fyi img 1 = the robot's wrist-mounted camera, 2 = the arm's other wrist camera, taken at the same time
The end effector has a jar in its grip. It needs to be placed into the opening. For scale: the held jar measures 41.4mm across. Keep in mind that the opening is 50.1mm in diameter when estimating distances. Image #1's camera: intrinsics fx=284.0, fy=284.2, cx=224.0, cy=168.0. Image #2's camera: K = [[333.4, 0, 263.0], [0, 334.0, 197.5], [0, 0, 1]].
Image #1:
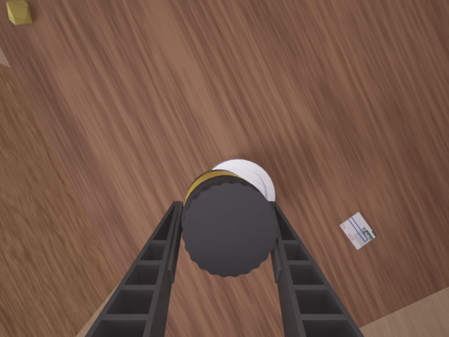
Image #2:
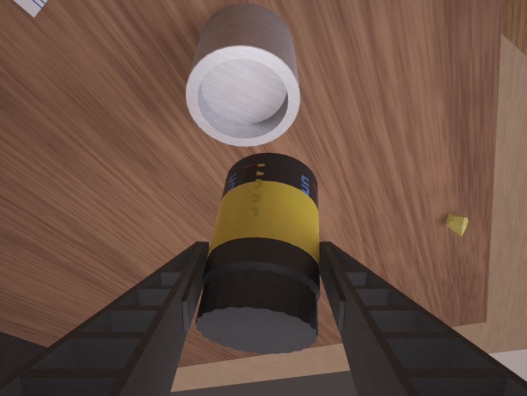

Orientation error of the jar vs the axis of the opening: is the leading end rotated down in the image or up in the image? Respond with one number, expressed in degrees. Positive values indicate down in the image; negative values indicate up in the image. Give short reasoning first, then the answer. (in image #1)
Leading end at (218, 201)
50 mm back along its center line: (226, 220)
If it were straight, that would be at (216, 219)
The difference has a component of 1.2 px down in the image
At about 2.13 px/mm, that's 1.2 / 2.13 = 0.6 mm
Its tail end leans asin(0.6 / 50) = 1° that way, so its leading end points up in the image
Answer: -1
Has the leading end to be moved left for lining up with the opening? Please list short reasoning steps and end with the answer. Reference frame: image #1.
Leading end at (218, 201), opening at (237, 196)
Gap along the axis ≈ 57.0 mm
Pushed straight in, it lands at (220, 189)
Its miss has a component of 17.8 px left
Scale that way ≈ 1.19 px/mm
Offset = 17.8 / 1.19 = 15.0 mm
Answer: No
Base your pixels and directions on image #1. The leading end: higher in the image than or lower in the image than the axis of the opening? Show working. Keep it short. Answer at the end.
Leading end at (218, 201), opening at (237, 196)
Gap along the axis ≈ 57.0 mm
Pushed straight in, it lands at (220, 189)
Its miss has a component of 7.0 px up in the image
Scale that way ≈ 1.18 px/mm
Offset = 7.0 / 1.18 = 5.9 mm
Answer: Higher
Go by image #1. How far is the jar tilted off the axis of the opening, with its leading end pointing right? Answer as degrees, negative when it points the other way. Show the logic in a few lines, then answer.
Leading end at (218, 201)
50 mm back along its center line: (226, 220)
If it were straight, that would be at (216, 219)
The difference has a component of 9.9 px right
At about 2.15 px/mm, that's 9.9 / 2.15 = 4.6 mm
Its tail end leans asin(4.6 / 50) = 5° that way, so its leading end points left
Answer: -5
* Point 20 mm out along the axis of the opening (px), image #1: (239, 200)
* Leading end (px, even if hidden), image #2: (271, 184)
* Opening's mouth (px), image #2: (243, 102)
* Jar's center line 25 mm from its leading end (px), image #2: (267, 229)
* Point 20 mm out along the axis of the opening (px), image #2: (241, 124)
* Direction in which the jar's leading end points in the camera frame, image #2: [0.09, -0.74, 0.67]
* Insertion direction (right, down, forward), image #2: [0.00, -0.75, 0.66]
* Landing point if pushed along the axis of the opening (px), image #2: (270, 111)
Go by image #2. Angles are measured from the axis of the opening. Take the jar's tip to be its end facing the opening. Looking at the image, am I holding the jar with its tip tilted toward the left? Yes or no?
No
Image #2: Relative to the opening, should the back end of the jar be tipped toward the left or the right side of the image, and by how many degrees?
Toward the right side, 5 degrees
